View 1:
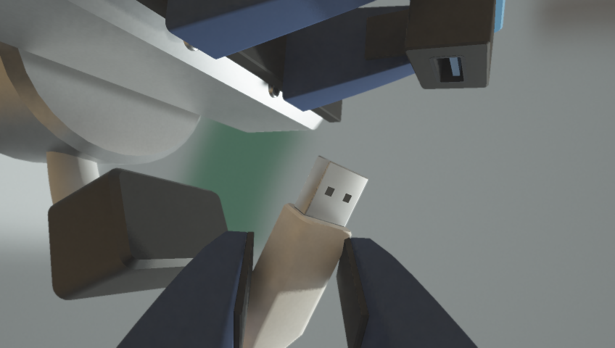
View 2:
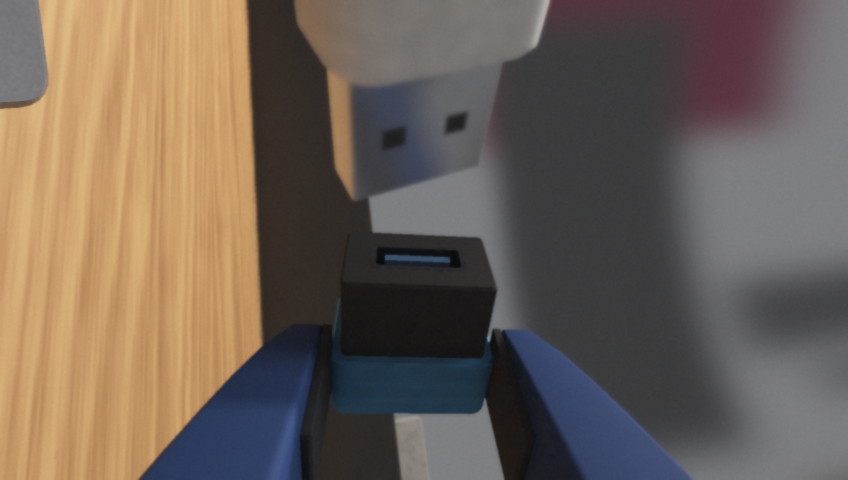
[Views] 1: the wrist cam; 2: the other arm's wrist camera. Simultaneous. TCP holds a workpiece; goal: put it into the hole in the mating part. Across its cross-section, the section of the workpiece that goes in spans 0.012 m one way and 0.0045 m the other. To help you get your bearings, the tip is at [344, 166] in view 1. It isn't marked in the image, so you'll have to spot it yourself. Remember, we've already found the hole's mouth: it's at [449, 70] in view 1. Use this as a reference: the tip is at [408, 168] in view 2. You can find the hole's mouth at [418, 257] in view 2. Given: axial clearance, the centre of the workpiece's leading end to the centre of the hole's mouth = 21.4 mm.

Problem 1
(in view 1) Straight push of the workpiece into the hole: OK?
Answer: No. Tilt the workpiece's back end 19° right and 4° to the near side, pivoting on its tip. Roll it 25° clockwise, as seen from its back end. Move the workpiece 18.6 mm right and 1.3 mm to the near side. Then guide it straight in.
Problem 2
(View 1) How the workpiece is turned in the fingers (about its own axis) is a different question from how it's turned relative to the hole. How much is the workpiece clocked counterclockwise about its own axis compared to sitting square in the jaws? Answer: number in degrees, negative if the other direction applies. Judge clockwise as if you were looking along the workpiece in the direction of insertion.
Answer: -30
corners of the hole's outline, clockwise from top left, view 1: [433, 58], [460, 56], [464, 81], [440, 82]
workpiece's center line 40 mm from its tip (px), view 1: [264, 330]
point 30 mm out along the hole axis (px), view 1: [432, 221]
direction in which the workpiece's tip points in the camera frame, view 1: [0.43, -0.90, -0.08]
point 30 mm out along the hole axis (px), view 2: [440, 35]
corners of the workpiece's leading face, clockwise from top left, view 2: [334, 168], [455, 137], [479, 167], [353, 203]
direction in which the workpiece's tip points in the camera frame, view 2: [-0.09, 0.63, 0.77]
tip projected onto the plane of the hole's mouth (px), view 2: [395, 346]
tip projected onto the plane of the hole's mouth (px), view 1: [356, 68]
